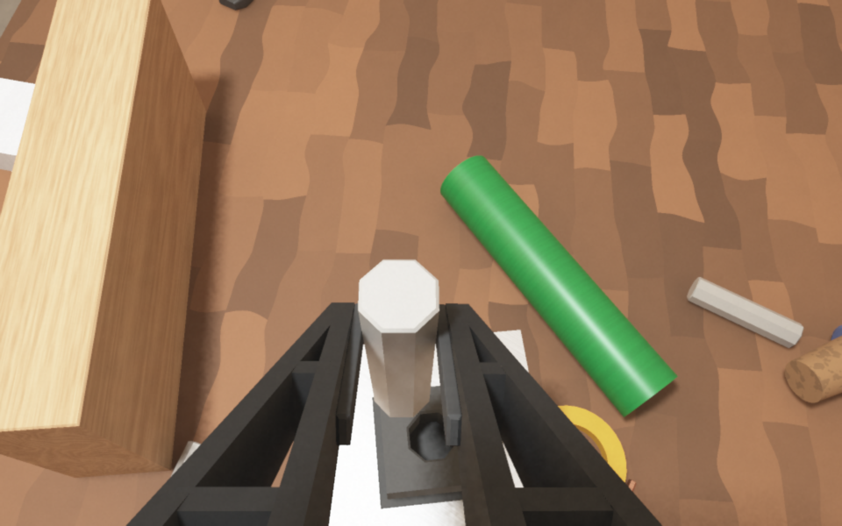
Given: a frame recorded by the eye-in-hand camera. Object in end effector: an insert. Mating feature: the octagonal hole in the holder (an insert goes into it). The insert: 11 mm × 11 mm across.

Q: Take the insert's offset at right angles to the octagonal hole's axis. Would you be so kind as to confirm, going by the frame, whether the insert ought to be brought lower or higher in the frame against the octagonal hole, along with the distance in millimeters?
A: Lower, 2.6 mm

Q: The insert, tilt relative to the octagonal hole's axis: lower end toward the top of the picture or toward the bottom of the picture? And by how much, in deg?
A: down, 1°

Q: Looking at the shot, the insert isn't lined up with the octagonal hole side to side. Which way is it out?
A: Left

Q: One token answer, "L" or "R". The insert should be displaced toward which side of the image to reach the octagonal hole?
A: R

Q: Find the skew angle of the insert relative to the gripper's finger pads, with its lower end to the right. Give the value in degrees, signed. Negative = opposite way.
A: 1
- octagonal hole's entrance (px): (432, 435)
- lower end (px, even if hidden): (401, 390)
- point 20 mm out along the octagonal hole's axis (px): (437, 416)

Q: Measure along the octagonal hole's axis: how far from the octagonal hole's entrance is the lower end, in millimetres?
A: Unclear from nearly end-on: about 17 to 34 mm. A look from the side would settle it.
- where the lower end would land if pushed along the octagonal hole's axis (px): (401, 424)
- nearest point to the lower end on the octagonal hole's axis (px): (440, 404)
